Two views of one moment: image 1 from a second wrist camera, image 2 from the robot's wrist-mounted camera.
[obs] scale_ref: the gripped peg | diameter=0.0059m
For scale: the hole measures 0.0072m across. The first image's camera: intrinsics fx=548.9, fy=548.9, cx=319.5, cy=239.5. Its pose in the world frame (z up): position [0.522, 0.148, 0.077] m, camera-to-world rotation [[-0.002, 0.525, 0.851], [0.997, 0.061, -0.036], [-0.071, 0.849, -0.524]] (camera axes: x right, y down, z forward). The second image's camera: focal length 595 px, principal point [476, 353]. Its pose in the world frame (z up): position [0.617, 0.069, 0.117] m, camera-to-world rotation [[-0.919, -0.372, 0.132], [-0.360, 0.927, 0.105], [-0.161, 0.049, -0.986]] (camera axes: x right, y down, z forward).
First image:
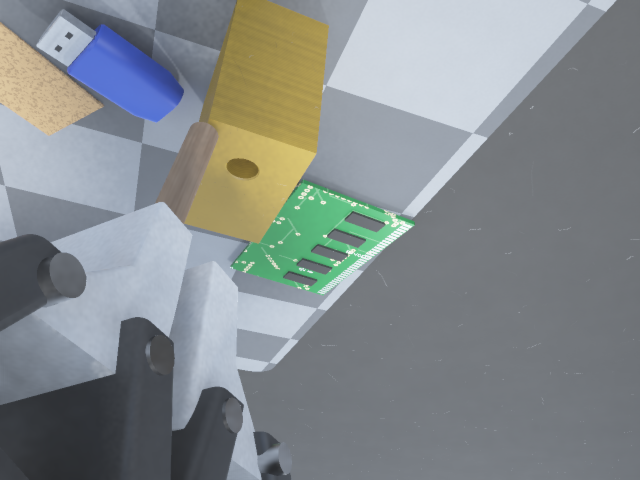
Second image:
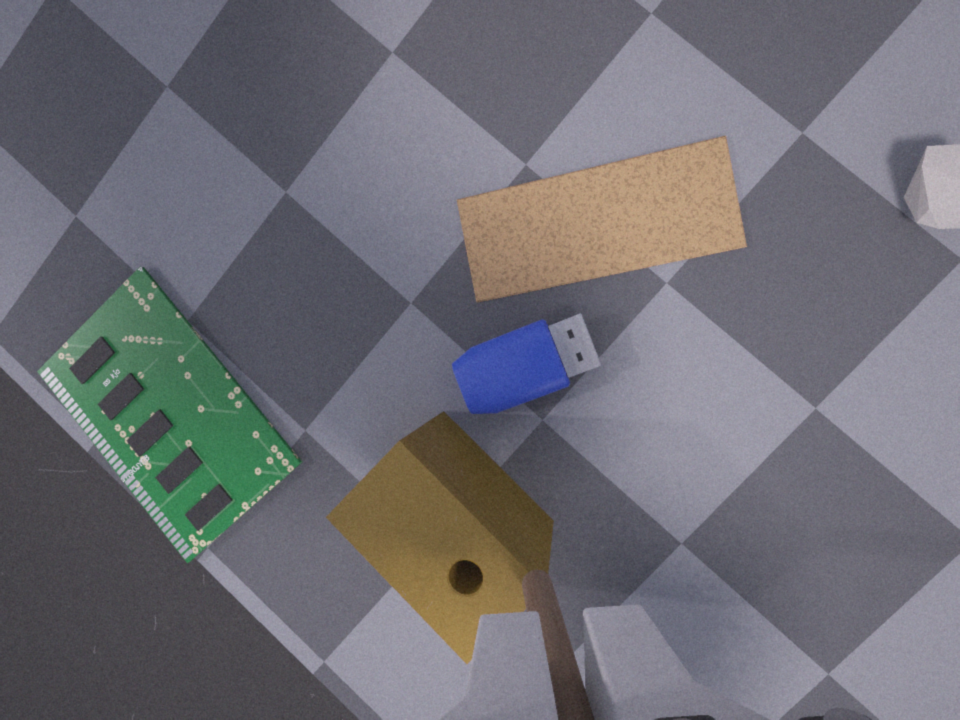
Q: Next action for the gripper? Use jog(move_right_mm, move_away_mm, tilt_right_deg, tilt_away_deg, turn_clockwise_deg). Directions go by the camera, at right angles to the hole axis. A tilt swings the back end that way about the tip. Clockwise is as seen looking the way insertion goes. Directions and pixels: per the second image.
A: jog(-13.9, 4.4, -9, 3, 0)
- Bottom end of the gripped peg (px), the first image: [203, 133]
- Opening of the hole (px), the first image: [242, 169]
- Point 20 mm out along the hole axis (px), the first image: [228, 246]
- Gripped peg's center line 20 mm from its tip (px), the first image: [173, 204]
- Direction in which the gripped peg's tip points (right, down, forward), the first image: [0.13, -0.75, 0.65]
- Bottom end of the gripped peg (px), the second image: [536, 584]
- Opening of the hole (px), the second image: [465, 578]
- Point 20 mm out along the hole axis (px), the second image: [444, 627]
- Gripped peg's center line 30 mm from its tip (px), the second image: [559, 674]
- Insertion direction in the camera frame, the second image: [0.16, -0.05, 0.99]
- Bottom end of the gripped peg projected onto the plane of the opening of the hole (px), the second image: [537, 580]
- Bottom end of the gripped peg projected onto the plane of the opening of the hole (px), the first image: [205, 126]

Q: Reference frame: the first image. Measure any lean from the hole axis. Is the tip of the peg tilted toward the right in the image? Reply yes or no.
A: yes

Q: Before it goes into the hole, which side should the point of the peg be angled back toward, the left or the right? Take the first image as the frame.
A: It should be angled back toward the left.
